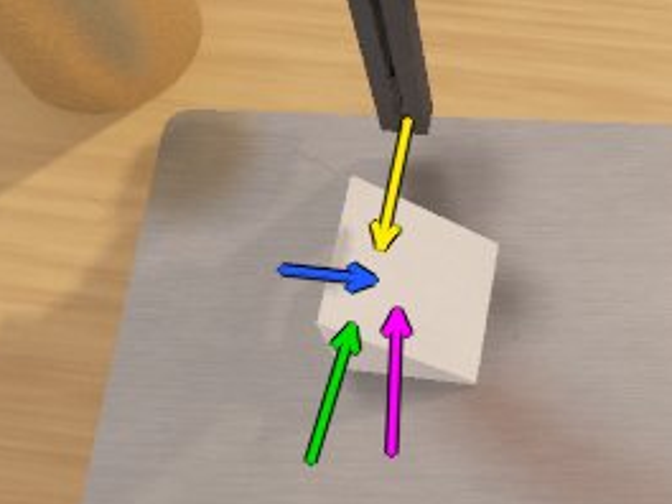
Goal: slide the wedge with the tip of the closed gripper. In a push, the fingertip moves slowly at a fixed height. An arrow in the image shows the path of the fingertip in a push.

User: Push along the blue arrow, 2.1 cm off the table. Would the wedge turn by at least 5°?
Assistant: No
